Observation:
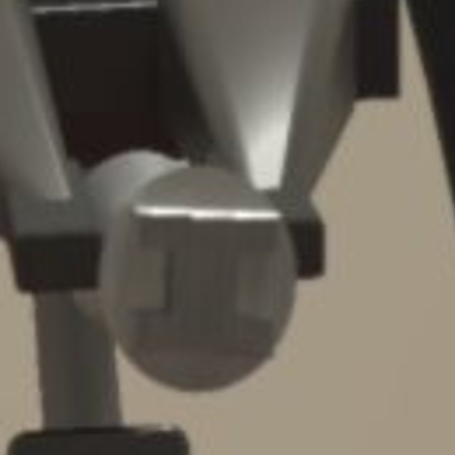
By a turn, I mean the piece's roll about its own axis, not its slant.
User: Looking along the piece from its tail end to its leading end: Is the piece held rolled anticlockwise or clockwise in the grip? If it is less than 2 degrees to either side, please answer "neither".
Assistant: anticlockwise

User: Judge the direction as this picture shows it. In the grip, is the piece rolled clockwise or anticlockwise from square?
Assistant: clockwise

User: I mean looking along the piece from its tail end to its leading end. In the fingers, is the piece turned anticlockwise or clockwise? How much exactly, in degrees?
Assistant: anticlockwise, 5 degrees

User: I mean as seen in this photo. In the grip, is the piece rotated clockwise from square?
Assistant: yes
